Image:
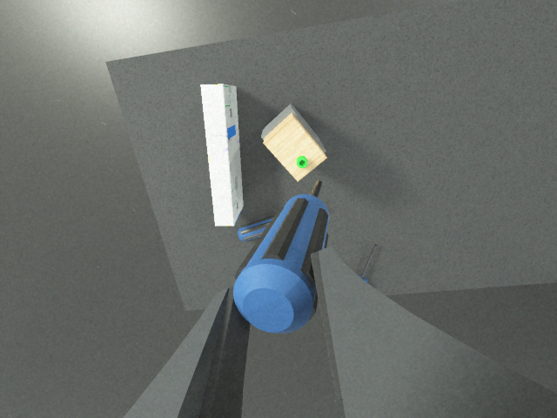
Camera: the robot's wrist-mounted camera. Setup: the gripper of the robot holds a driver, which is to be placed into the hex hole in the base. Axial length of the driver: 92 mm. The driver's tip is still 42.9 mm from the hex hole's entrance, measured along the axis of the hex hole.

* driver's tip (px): (319, 183)
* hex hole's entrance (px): (302, 163)
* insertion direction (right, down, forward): [0.00, -0.42, 0.91]
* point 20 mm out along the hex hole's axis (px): (305, 173)
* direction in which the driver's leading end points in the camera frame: [0.23, -0.33, 0.92]
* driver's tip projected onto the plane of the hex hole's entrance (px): (309, 159)
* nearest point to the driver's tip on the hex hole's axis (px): (309, 188)
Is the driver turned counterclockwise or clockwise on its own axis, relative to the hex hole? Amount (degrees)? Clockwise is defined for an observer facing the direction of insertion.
Can't tell exactly from this view: somewhere between 47.0° clockwise and 1.0° clockwise. I'd look again from closer, or from another side.
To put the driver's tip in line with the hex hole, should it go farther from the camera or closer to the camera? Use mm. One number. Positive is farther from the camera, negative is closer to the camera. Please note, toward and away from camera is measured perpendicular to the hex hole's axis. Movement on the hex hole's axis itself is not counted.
0.8
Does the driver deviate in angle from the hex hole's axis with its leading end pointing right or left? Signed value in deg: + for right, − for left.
10.8
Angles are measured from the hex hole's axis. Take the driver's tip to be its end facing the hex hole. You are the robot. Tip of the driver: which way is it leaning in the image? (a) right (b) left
a
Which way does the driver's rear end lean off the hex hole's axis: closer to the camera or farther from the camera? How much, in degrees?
closer, 9.4°
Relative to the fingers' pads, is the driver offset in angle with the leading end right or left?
right
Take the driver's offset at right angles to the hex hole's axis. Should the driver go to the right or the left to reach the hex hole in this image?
The left
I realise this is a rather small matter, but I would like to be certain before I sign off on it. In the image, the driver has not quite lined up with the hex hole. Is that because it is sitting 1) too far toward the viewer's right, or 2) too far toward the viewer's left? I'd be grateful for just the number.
1
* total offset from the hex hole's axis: 5.2 mm
